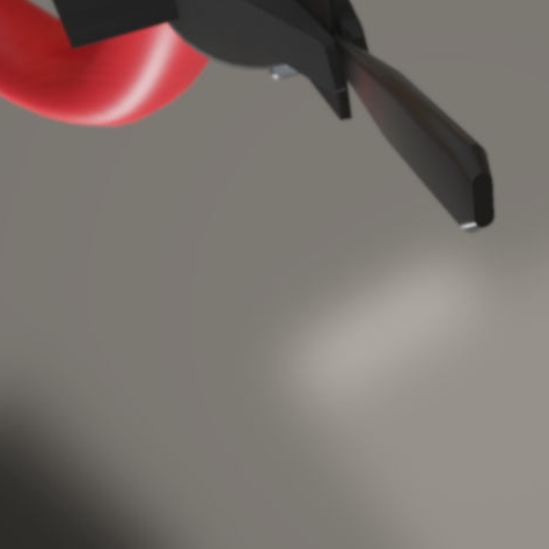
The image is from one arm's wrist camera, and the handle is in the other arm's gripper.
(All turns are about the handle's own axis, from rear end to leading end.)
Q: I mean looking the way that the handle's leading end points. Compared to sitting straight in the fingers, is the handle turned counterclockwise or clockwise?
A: counterclockwise
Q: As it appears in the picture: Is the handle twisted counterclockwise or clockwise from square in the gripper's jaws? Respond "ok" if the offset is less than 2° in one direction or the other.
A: clockwise
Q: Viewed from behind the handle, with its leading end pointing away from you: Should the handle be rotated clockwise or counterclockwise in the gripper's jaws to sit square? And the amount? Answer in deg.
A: clockwise, 7°
